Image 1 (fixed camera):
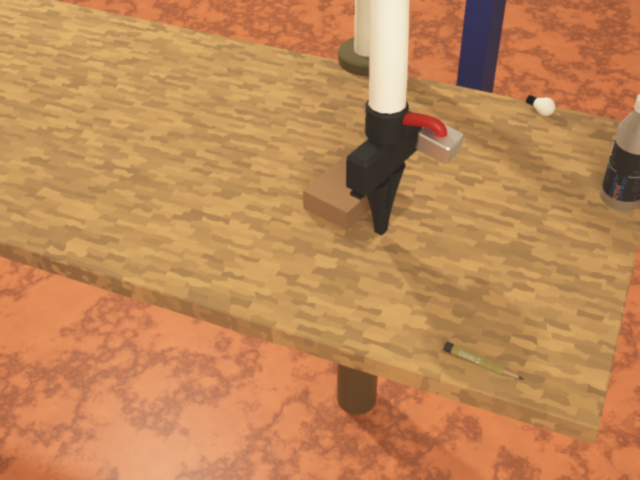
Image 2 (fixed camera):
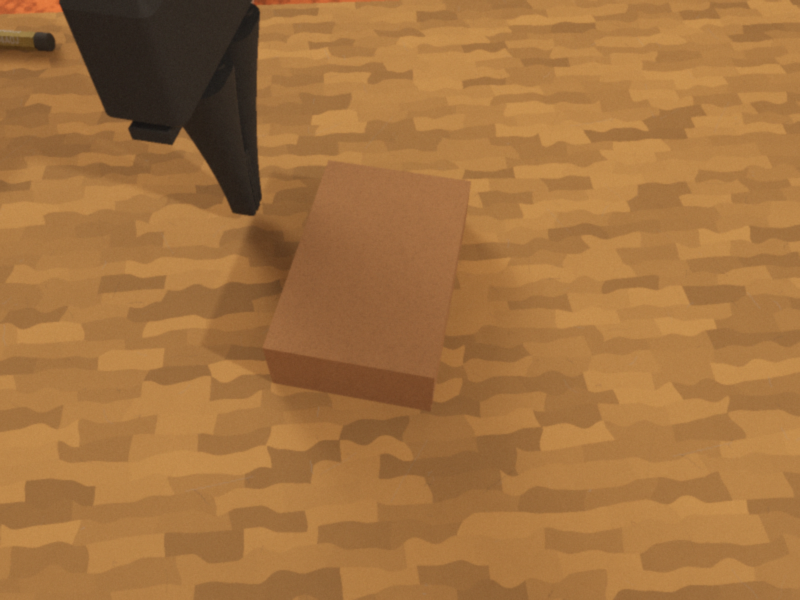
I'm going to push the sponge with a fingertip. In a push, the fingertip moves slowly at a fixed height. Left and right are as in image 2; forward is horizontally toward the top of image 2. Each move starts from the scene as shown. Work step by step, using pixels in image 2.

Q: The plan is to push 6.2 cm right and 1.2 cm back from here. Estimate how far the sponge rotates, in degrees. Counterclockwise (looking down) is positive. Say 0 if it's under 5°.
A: Center of mass: (376, 277)
Path: (247, 206) to (369, 225)
Looking along the push, its line passes 3.6 cm left of the center of mass.
Pushing on the left turns it clockwise.
Answer: -20

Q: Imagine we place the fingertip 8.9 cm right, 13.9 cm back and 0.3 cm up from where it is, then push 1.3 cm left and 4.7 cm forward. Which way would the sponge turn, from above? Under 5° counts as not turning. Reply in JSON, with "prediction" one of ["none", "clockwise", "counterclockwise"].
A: Center of mass: (376, 277)
Path: (432, 472) to (399, 366)
Looking along the push, its line passes 0.1 cm left of the center of mass.
That leaves almost no lever to turn it.
Answer: {"prediction": "none"}

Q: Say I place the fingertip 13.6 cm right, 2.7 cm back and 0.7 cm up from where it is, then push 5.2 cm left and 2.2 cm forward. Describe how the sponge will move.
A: Center of mass: (376, 277)
Path: (526, 241) to (416, 206)
Looking along the push, its line passes 4.8 cm right of the center of mass.
Pushing on the right turns it counterclockwise.
Answer: It slides, and turns counterclockwise by about 20° (seen from above).

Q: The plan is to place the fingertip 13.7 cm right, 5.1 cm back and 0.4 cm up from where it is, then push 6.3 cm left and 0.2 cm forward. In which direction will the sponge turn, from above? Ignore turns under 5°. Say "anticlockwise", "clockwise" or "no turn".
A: Center of mass: (376, 277)
Path: (531, 286) to (395, 283)
The line of the push goes through the center of mass.
That leaves almost no lever to turn it.
Answer: no turn

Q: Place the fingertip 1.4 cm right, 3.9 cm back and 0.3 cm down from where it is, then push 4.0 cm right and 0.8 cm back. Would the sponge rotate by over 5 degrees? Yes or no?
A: Center of mass: (376, 277)
Path: (268, 273) to (352, 287)
The line of the push goes through the center of mass.
That leaves almost no lever to turn it.
Answer: No

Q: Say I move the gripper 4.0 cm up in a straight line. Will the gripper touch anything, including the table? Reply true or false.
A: Path of the gripper's tip: (247, 206) to (232, 146)
Height above the table: 0.7 cm to 4.8 cm
Nothing is in the way.
Answer: false

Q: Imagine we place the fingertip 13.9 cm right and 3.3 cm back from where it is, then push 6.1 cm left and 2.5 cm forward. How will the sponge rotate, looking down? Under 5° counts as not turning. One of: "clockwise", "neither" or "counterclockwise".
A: Center of mass: (376, 277)
Path: (530, 260) to (402, 219)
Looking along the push, its line passes 4.3 cm right of the center of mass.
Pushing on the right turns it counterclockwise.
Answer: counterclockwise

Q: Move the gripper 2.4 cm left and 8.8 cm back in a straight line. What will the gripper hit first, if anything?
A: Path of the gripper's tip: (247, 206) to (166, 359)
Height above the table: 0.7 cm to 0.7 cm
Nothing is in the way.
Answer: Nothing
